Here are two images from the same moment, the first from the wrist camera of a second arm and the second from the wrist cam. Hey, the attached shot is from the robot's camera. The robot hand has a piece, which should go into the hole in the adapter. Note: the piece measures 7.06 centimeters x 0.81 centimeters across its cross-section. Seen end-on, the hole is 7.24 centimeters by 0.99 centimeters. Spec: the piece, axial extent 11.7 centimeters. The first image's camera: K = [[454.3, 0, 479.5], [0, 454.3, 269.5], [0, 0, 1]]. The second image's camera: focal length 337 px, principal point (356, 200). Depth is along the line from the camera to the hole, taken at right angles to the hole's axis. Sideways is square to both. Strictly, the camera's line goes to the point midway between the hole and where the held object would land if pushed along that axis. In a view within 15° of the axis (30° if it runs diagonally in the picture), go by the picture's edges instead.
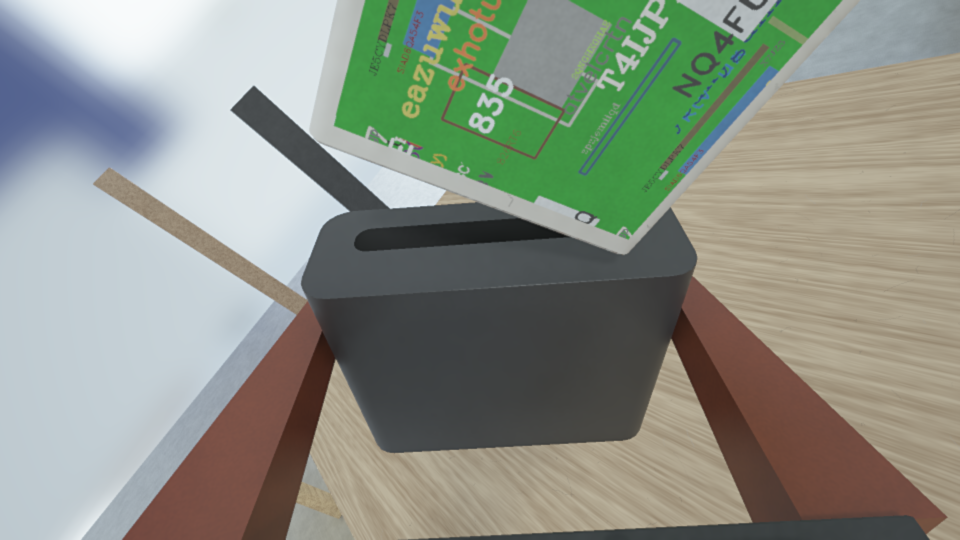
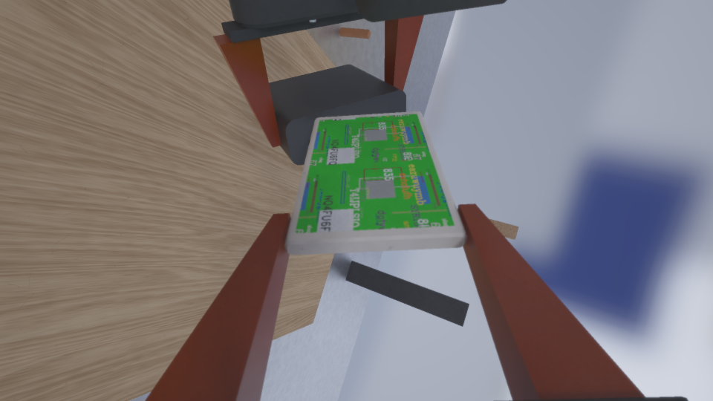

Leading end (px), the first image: (485, 196)
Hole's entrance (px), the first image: (487, 231)
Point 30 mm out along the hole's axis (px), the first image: (479, 125)
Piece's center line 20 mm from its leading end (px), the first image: (533, 111)
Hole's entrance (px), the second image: (353, 131)
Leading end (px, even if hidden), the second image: (368, 119)
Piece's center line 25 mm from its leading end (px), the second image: (369, 136)
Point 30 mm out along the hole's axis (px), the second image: (374, 147)
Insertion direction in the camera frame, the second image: [-0.48, -0.52, 0.70]
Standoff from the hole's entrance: 23.3 mm
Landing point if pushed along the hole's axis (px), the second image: (351, 107)
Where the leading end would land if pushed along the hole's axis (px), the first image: (491, 278)
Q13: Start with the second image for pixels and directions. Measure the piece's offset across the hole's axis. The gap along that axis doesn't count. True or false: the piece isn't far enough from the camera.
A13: True
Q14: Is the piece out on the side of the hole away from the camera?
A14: No
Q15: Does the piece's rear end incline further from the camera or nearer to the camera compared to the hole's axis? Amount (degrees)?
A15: 22 deg nearer
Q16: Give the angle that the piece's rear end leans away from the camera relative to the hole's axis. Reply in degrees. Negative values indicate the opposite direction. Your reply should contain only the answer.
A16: -22
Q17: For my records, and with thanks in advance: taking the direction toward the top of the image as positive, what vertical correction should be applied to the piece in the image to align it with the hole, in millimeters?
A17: -12.3 mm
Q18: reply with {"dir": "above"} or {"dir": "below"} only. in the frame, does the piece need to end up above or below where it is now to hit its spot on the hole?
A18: {"dir": "below"}
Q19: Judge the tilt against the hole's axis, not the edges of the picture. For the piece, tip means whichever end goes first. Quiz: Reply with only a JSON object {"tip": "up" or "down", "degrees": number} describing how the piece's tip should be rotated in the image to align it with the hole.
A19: {"tip": "down", "degrees": 20}
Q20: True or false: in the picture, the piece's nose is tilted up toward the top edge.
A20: True
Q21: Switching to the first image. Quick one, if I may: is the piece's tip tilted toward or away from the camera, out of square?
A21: Away
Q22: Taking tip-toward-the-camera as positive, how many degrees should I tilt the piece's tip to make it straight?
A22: 2 degrees
